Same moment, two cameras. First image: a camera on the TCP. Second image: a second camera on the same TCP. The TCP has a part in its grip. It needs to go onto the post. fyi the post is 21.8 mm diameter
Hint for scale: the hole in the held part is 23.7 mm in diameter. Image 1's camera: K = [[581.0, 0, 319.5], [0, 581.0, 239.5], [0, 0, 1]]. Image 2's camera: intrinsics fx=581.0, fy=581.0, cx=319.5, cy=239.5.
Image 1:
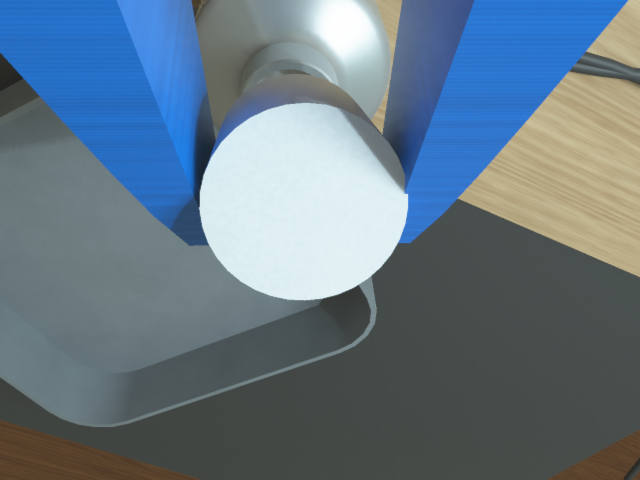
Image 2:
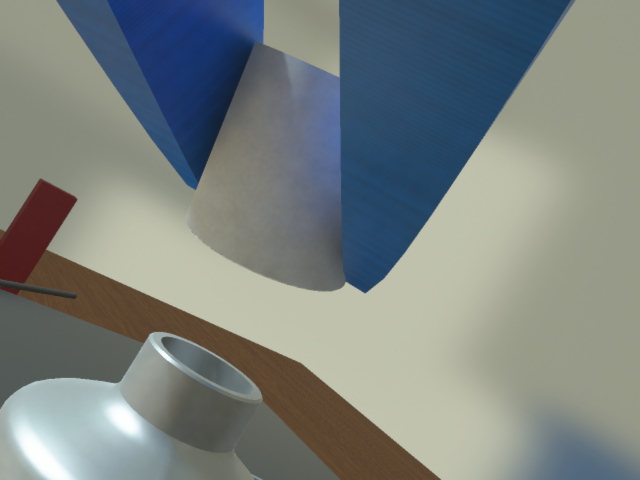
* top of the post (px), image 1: [289, 109]
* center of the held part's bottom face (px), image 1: [296, 153]
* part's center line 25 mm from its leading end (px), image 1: [303, 197]
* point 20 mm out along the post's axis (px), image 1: [290, 159]
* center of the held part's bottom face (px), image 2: [266, 249]
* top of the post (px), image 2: [208, 364]
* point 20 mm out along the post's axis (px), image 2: [270, 262]
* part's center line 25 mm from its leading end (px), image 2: [328, 109]
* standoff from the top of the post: 21.6 mm
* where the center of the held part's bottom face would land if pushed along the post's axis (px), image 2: [198, 361]
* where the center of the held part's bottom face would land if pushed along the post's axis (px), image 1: [294, 99]
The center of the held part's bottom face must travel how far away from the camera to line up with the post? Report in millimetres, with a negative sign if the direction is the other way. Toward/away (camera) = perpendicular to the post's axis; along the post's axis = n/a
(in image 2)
1.8
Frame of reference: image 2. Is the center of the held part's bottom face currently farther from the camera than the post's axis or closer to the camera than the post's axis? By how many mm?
closer, 1.8 mm
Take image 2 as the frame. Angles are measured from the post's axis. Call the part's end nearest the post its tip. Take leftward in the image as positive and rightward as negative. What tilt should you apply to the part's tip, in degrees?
7°
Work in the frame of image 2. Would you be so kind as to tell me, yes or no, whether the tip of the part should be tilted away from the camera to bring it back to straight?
No
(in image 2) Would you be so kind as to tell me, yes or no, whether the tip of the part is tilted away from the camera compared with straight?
Yes
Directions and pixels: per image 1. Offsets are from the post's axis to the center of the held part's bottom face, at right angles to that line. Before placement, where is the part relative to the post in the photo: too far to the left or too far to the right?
It's too far to the right.
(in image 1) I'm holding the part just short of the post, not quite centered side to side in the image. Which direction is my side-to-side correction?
Leftward.
